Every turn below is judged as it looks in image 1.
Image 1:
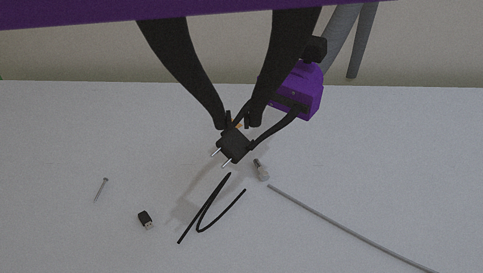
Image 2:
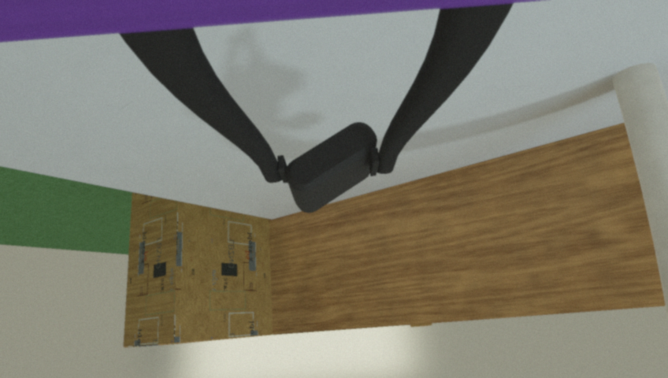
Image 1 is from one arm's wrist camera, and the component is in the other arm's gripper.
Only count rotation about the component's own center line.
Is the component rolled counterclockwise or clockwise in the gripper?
clockwise
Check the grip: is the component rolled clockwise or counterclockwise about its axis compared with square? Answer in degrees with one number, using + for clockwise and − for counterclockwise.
+29
